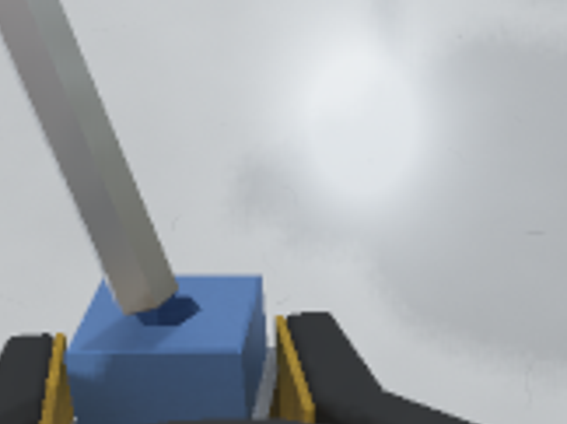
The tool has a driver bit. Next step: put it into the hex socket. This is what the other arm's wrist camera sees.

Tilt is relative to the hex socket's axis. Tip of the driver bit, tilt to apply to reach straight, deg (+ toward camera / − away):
-4°
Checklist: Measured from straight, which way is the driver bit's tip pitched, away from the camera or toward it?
The tip is pitched 4° toward the camera.
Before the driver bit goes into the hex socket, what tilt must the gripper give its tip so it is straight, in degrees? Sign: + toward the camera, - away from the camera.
-4°
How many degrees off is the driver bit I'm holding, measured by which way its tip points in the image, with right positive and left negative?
15°
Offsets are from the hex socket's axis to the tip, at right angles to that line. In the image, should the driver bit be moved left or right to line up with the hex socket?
Right
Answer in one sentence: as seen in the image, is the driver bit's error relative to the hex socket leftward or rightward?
Its error is leftward.
